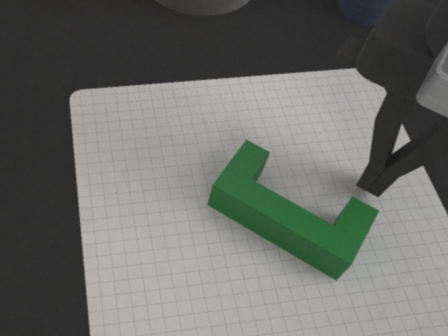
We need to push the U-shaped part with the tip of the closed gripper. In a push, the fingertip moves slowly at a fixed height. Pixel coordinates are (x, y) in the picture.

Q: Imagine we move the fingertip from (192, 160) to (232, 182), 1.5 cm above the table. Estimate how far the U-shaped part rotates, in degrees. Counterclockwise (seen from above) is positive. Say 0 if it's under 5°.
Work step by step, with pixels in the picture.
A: In the picture, it goes mostly right.
The center of mass is at (286, 213).
The push's line passes through the center of mass.
Pushing right, through the center of mass, slides it with almost no turn.
Answer: 0
